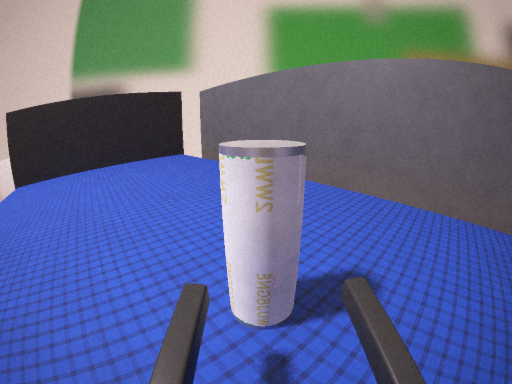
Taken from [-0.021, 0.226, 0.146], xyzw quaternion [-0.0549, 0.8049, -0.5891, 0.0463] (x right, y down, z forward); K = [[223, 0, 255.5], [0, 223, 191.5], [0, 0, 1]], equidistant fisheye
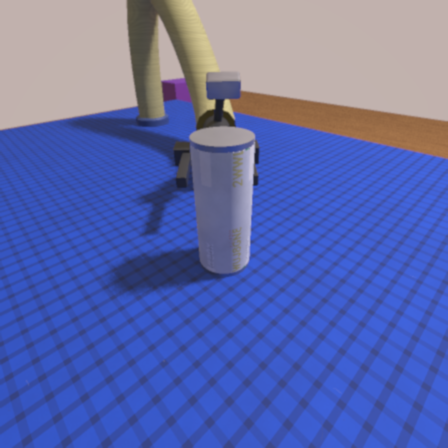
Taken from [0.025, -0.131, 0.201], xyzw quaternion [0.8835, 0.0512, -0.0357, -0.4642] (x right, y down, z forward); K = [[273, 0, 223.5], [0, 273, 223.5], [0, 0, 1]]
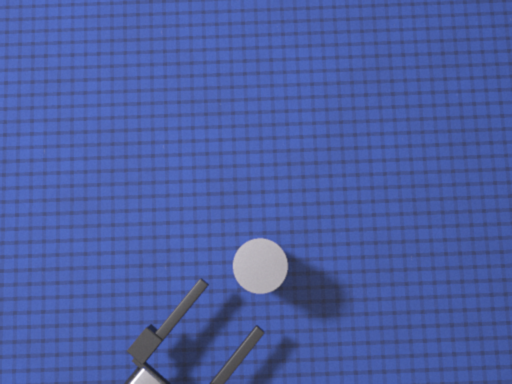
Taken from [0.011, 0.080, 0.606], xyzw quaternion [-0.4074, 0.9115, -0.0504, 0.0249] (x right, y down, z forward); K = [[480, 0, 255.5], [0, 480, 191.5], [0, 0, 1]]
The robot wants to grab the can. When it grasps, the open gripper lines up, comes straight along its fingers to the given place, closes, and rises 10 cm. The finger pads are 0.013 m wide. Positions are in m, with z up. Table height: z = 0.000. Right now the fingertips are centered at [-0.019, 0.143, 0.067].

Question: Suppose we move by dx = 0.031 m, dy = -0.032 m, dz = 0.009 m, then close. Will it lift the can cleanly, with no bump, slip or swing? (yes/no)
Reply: no

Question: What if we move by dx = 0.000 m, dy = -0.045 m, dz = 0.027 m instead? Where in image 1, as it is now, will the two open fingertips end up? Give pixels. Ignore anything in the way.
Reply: [228, 209] and [334, 207]

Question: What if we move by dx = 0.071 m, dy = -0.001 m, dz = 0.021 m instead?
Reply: [97, 238] and [204, 245]
